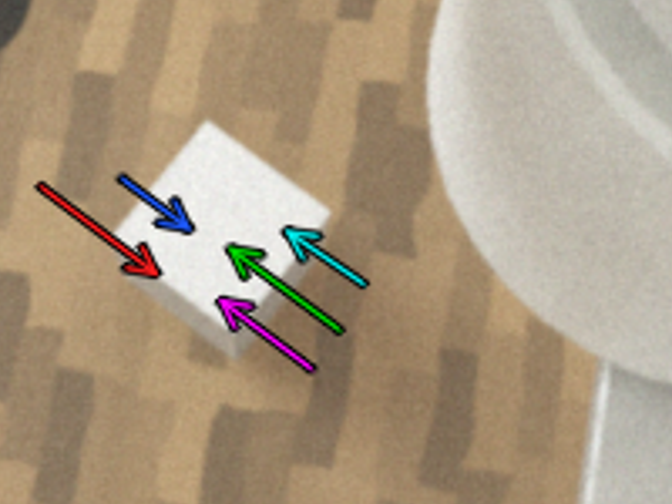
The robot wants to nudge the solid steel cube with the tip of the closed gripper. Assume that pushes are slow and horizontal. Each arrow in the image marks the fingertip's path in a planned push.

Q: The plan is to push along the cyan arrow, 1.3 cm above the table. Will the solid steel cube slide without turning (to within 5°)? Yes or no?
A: No
